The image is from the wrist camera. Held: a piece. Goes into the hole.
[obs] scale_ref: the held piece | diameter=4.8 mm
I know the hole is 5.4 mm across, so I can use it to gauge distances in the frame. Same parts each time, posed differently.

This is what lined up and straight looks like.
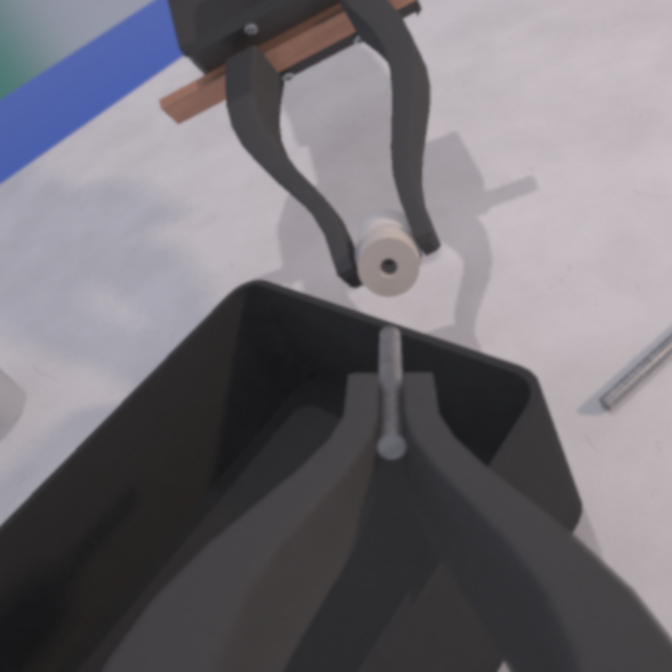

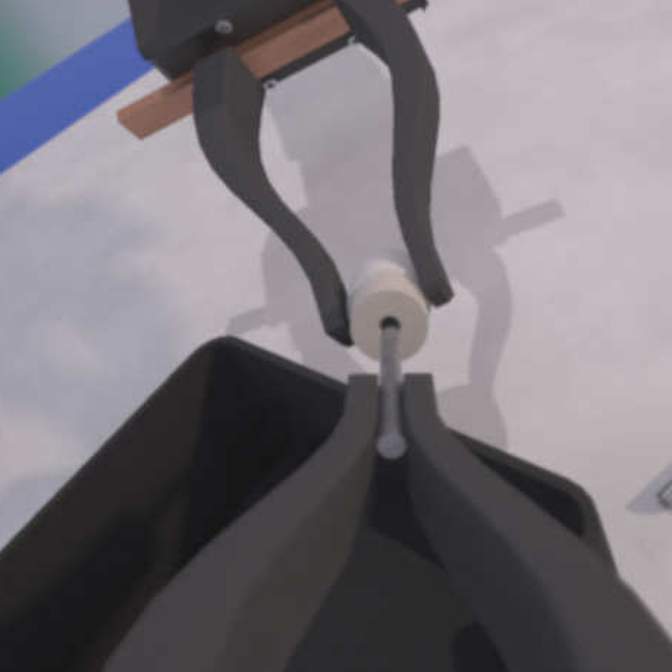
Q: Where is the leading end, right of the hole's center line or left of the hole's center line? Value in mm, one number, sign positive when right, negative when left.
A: 0.1
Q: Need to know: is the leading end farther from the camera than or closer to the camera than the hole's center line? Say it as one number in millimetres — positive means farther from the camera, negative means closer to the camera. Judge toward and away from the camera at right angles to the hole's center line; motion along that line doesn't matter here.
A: -0.1
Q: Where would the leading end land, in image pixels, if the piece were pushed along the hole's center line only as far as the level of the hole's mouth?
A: [389, 327]

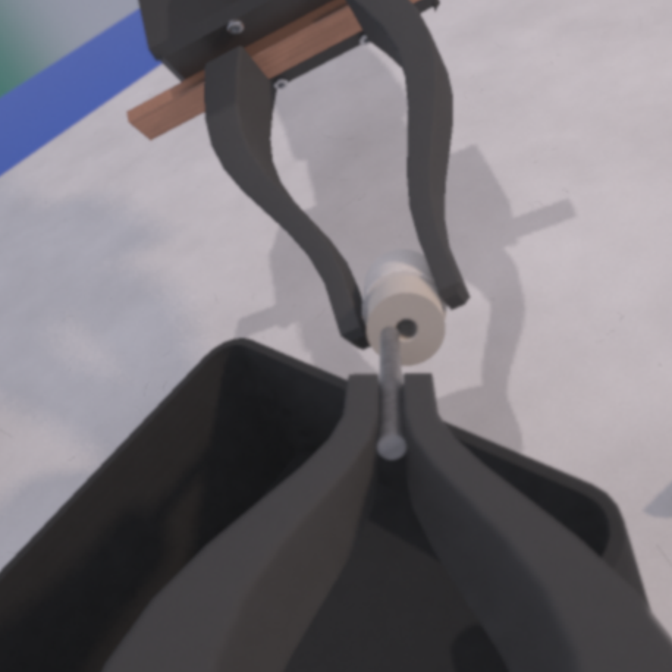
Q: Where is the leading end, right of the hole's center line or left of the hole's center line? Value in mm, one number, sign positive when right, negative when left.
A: -4.0
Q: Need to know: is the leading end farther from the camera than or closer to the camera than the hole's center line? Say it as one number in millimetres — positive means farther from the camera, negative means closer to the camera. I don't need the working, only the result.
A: -0.7
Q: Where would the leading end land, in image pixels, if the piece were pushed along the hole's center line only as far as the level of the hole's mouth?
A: [389, 327]

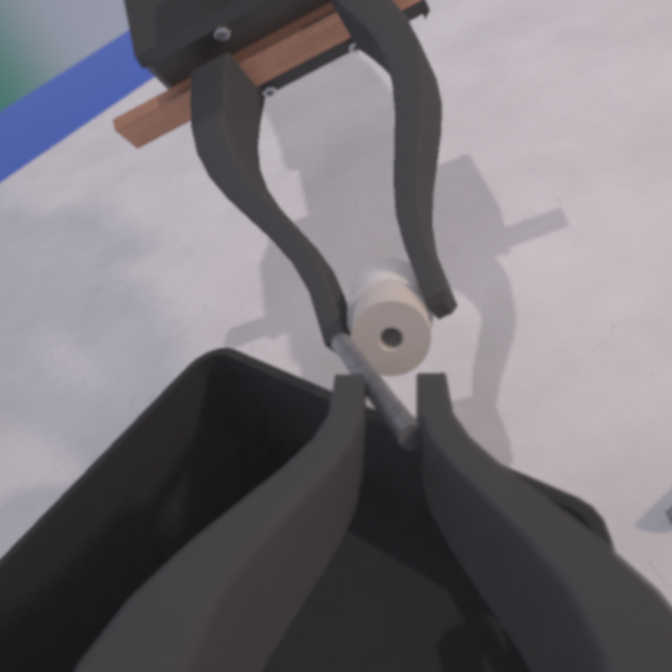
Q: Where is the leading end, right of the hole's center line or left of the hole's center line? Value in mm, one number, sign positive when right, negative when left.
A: -11.6
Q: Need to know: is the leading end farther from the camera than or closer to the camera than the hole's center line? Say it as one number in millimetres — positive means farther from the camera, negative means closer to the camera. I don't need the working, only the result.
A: 1.0
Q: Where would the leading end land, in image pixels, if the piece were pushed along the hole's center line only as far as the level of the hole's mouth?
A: [342, 339]

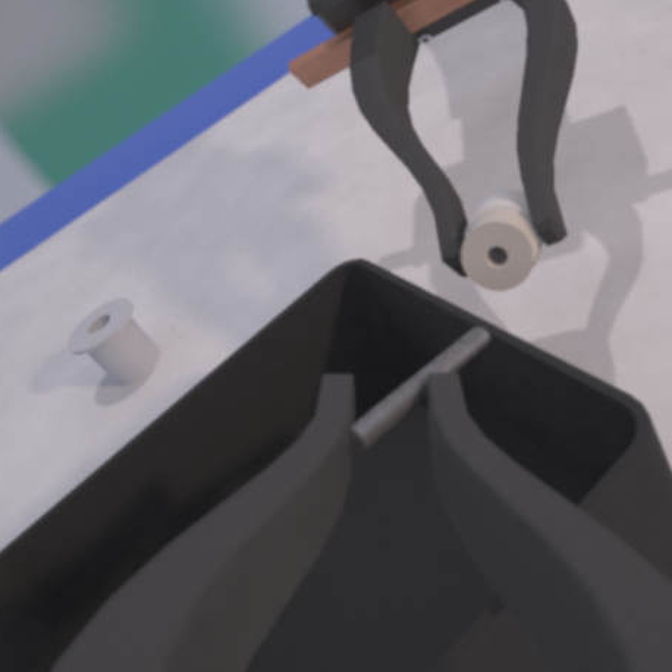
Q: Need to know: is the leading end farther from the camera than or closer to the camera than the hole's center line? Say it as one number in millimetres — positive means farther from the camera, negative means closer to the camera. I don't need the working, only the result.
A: 9.3
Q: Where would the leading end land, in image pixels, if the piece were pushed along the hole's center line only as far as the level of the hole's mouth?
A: [496, 292]

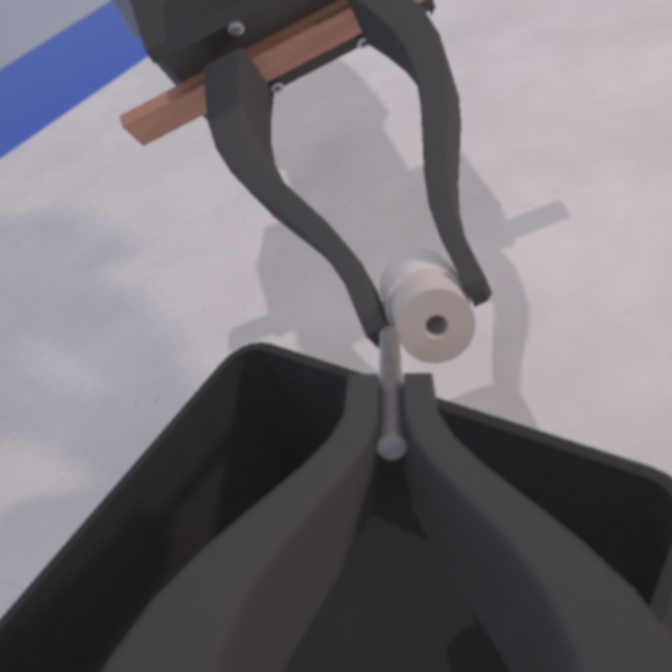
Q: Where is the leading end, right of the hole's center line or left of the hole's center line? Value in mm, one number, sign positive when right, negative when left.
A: -11.2
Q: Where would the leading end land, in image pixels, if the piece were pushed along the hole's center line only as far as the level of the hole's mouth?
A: [388, 331]

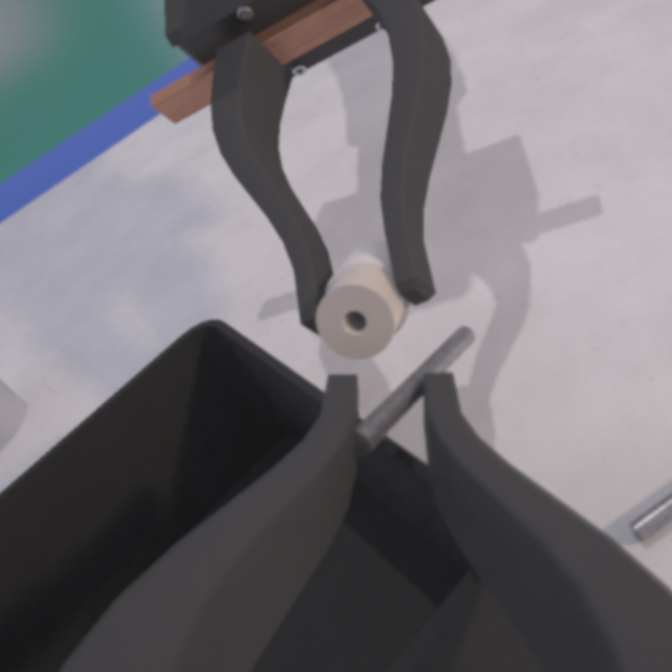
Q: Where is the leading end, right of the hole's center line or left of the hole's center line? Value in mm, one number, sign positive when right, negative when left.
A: 25.2
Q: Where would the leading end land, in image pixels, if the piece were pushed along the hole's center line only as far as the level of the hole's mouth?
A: [465, 334]

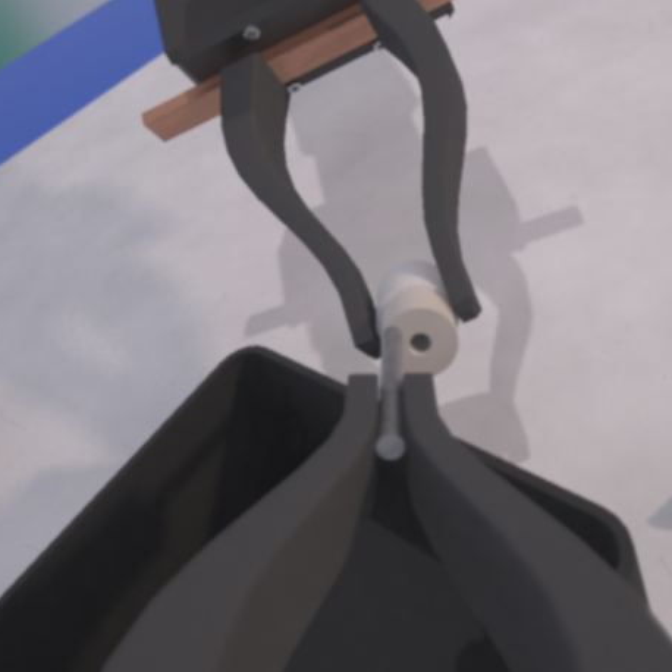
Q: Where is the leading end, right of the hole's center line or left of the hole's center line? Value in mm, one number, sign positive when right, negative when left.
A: -6.5
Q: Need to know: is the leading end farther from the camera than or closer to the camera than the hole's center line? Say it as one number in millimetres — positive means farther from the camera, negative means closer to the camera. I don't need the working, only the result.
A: -6.2
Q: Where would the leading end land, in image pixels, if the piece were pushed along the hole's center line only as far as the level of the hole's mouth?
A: [392, 322]
